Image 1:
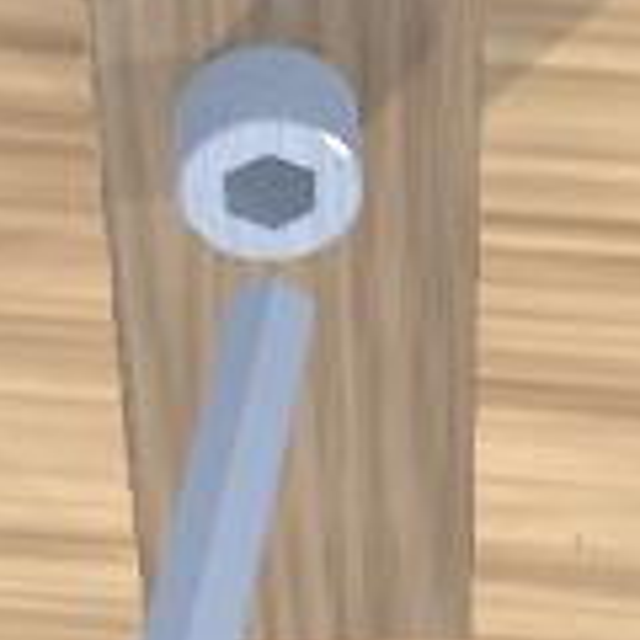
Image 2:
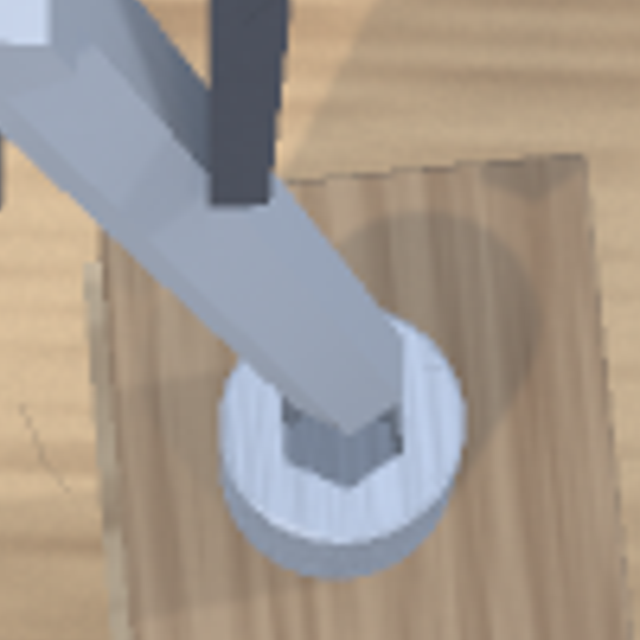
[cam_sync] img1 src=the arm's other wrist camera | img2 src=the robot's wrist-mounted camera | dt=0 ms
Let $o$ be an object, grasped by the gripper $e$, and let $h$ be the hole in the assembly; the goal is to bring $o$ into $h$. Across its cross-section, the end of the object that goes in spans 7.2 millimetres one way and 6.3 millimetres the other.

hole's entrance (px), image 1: (269,194)
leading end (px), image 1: (274,304)
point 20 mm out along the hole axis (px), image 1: (277,375)
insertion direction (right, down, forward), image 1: [0.05, -0.58, 0.81]
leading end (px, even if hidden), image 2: (349,373)
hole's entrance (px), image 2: (341,421)
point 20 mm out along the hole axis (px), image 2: (353,314)
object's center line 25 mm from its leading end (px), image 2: (261,277)
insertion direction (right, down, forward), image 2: [0.07, 0.11, 0.99]
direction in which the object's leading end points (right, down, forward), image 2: [0.28, 0.00, 0.96]
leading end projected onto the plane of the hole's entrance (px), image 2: (342,432)
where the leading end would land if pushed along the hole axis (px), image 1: (269,201)
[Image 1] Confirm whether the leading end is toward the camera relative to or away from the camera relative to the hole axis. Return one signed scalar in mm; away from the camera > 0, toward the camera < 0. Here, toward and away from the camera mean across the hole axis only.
0.7
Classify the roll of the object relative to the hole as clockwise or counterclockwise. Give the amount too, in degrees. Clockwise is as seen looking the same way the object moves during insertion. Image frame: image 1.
5 deg clockwise
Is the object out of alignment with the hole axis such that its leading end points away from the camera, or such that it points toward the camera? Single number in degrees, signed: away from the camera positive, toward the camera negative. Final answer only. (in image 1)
-5
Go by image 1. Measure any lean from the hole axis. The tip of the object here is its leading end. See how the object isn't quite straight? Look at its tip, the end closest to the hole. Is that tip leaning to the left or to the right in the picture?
Right
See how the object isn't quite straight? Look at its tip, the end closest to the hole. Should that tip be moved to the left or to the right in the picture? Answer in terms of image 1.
Left
